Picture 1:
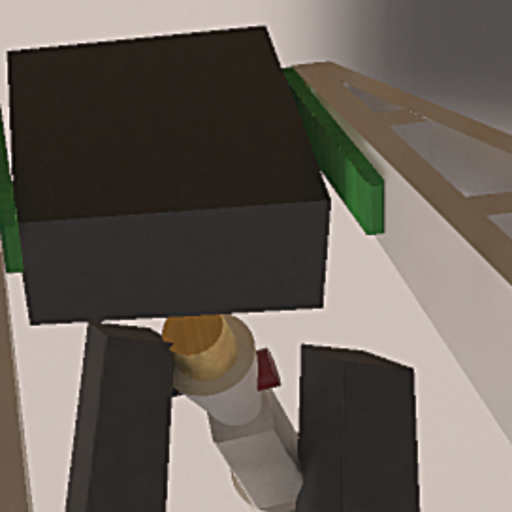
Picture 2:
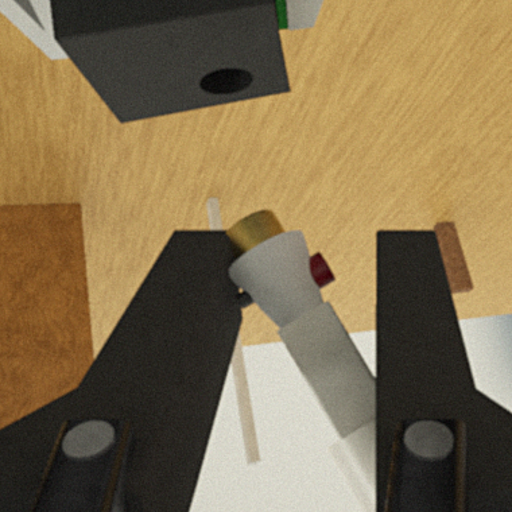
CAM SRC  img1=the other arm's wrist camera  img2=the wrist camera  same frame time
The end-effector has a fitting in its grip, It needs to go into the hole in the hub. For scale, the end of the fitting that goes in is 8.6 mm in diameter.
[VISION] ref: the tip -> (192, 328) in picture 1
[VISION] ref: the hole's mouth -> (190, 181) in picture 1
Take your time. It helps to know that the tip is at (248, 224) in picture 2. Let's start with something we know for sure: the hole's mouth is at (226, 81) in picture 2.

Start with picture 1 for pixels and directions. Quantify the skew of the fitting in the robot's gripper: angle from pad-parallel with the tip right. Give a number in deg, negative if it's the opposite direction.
-32
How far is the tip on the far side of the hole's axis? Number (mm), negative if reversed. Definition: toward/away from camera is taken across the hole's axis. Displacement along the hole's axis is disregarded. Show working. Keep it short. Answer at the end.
Picture 1: tip at (192, 328), hole at (190, 181)
Picture 2: tip at (248, 224), hole at (226, 81)
Let g be the gap along the axis, d the offset away from picture 1's camera, and s the offset to the right in picture 1
s ≈ -0.3 mm
In picture 1 it looks 19.0 mm out along the axis: 0.71 g - 0.7 d = 19.0
In picture 2 it looks 21.6 mm out along the axis: 0.88 g + 0.46 d - 0.11 s = 21.6
Solving: g = 25.3 mm, d = -1.5 mm
Final answer: -1.5
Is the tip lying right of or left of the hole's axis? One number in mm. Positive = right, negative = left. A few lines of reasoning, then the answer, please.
Tip at (192, 328), hole at (190, 181)
Gap along the axis ≈ 25.3 mm
Pushed straight in, it lands at (188, 190)
Its miss has a component of 2.4 px left
Scale that way ≈ 8.75 px/mm
Offset = 2.4 / 8.75 = 0.3 mm
Final answer: -0.3
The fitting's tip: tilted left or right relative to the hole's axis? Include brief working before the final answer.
Tip at (192, 328)
30 mm back along its center line: (265, 451)
If it were straight, that would be at (195, 459)
The difference has a component of 70.4 px right
At about 7.23 px/mm, that's 70.4 / 7.23 = 9.7 mm
Its tail end leans asin(9.7 / 30) = 19° that way, so its tip points left
Final answer: Left
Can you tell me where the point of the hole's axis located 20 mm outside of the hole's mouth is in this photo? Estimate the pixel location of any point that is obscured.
(193, 292)
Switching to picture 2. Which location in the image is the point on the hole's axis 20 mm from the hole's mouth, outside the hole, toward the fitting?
(247, 194)
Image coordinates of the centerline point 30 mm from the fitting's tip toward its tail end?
(349, 395)
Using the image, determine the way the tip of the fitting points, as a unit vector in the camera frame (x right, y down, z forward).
[-0.52, -0.82, 0.21]
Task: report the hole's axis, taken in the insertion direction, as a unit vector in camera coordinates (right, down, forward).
[-0.22, -0.94, 0.25]
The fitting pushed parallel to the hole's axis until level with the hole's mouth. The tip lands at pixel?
(221, 77)
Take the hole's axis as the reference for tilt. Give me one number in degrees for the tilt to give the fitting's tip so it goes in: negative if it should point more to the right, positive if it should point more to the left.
-19°
